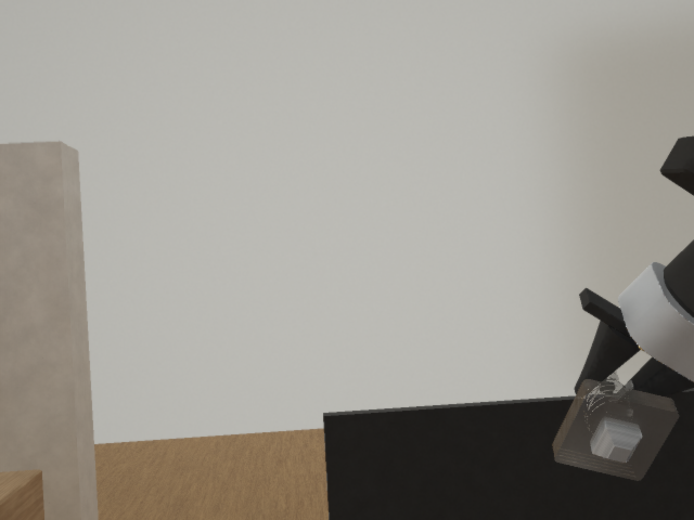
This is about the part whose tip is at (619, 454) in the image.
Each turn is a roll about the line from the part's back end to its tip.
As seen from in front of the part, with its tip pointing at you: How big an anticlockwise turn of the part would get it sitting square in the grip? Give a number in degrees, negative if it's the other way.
-19
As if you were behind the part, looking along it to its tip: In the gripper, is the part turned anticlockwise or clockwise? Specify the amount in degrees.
Clockwise, 19°
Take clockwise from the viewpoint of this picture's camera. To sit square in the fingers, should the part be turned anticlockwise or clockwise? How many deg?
Clockwise, 19°
